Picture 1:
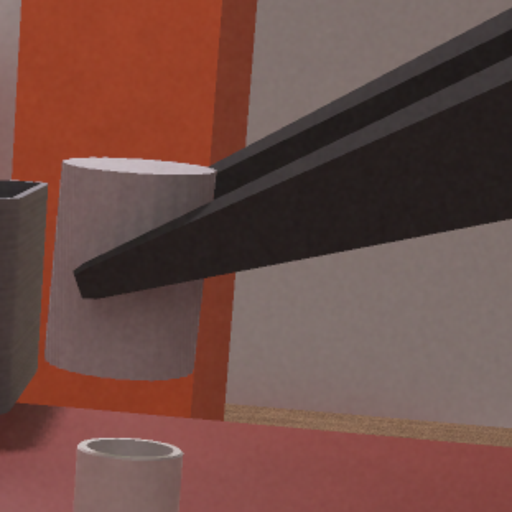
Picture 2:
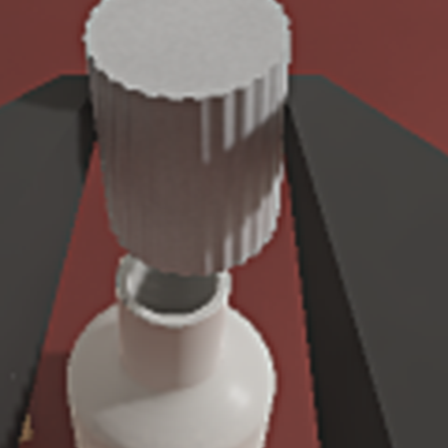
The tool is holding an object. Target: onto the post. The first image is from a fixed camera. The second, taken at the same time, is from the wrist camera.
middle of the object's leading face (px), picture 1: (118, 363)
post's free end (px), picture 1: (129, 447)
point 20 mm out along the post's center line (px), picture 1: (139, 311)
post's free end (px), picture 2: (172, 278)
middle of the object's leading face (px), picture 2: (193, 207)
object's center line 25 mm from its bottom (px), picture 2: (187, 55)
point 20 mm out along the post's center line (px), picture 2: (175, 175)
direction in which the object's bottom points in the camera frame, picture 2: [0.00, 0.80, 0.60]
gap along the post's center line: 12 mm
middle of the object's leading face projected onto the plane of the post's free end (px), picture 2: (190, 265)
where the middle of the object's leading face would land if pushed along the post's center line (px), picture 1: (112, 443)
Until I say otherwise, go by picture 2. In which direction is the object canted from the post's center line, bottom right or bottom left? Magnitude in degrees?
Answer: right, 3°
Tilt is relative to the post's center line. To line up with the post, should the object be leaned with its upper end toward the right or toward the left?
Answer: Its upper end should be leaned toward the right.
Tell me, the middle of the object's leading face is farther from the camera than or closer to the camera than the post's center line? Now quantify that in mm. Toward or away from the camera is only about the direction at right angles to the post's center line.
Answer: farther, 2 mm
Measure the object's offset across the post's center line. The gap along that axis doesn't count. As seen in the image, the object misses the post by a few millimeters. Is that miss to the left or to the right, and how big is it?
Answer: To the right, 2 mm
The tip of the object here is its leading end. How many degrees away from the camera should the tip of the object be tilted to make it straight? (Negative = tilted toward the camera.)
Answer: -2°
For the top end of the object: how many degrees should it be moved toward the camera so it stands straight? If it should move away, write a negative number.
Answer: -2°
